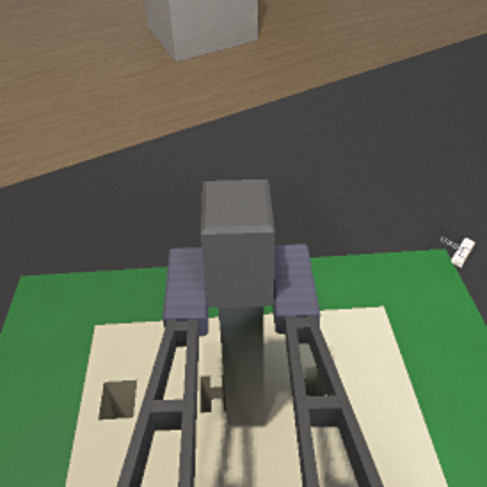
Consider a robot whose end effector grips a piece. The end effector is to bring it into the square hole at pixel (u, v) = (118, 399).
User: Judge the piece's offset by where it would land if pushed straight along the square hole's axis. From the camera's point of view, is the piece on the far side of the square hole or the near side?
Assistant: The near side
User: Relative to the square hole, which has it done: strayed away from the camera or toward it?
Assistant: toward
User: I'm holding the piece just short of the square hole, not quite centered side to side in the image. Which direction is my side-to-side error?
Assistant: Rightward.
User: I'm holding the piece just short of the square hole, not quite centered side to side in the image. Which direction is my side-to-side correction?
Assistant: Leftward.
